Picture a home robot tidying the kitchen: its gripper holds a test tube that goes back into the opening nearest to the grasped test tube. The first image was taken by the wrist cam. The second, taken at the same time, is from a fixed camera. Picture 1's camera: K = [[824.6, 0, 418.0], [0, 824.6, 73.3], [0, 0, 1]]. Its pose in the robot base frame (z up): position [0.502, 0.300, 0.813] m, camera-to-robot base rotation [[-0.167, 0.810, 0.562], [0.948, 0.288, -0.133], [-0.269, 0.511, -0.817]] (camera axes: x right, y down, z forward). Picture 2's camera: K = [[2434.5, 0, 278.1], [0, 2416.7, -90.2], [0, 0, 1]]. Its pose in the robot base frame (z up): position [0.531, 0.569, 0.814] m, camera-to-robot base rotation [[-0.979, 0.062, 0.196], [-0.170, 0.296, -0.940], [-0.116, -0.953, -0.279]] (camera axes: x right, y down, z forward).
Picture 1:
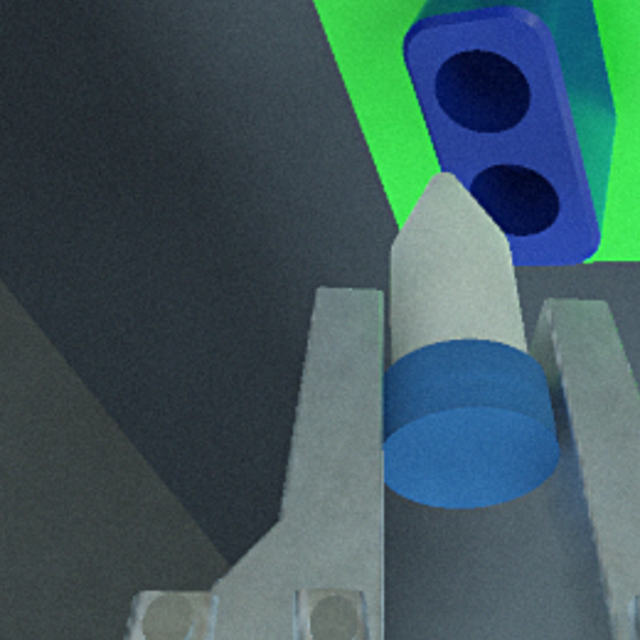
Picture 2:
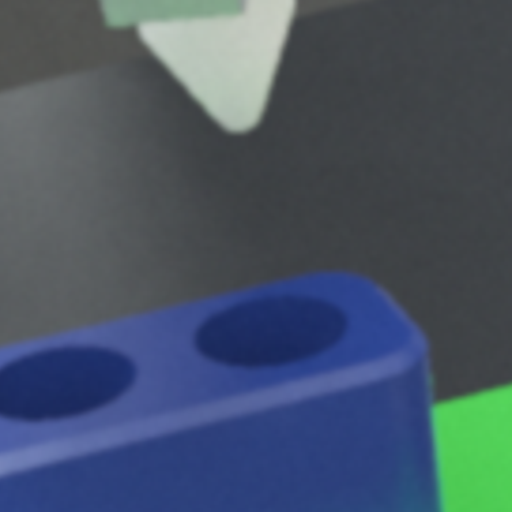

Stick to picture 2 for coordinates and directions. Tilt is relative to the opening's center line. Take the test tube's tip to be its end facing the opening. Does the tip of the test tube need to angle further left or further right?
Further left
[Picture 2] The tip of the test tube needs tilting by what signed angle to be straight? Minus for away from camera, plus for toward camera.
+18°
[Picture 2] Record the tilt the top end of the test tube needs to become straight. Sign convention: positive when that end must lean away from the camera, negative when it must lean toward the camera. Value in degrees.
18°
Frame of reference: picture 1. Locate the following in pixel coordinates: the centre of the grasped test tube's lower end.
[443, 182]
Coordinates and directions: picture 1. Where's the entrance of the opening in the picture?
[482, 92]
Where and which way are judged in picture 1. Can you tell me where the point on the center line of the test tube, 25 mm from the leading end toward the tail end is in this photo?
[453, 295]
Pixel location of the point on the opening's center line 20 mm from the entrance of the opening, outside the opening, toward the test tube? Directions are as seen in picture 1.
[459, 150]
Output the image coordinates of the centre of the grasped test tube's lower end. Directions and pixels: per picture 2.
[240, 118]
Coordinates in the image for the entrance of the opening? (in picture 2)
[270, 330]
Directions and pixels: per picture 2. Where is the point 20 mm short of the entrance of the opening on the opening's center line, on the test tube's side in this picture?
[251, 188]
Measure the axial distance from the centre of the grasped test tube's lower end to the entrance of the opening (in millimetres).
29.2
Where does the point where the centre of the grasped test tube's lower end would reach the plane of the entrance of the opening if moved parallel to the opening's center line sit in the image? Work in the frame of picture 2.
[267, 328]
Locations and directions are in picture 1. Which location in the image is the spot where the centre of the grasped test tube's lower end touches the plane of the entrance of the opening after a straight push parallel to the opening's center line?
[478, 93]
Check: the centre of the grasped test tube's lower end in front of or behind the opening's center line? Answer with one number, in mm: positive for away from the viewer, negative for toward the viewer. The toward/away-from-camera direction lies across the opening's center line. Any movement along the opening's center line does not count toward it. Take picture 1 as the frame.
+0.5
